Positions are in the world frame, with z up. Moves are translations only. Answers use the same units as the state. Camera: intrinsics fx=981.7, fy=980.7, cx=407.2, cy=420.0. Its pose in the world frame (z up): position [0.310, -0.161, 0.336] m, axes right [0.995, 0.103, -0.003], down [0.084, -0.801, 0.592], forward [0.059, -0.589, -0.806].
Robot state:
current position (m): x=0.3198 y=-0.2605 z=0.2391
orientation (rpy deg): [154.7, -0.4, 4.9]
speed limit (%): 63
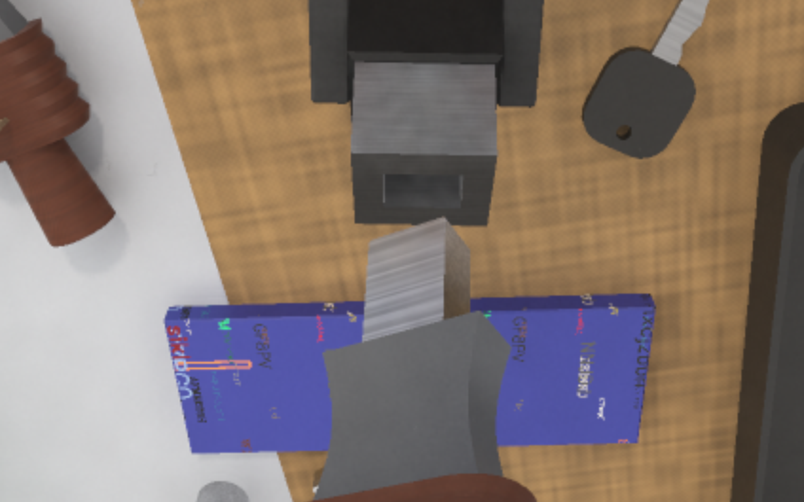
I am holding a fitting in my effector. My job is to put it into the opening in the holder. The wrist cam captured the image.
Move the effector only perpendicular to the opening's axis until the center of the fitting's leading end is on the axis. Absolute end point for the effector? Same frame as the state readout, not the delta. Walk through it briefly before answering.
Now at x=0.3198 y=-0.2605 z=0.2391
Move by x=0.0019 y=-0.0149 z=-0.0085
x: 0.3198 + 0.0019 = 0.3217
y: -0.2605 - 0.0149 = -0.2754
z: 0.2391 - 0.0085 = 0.2306
=> x=0.3217 y=-0.2754 z=0.2306
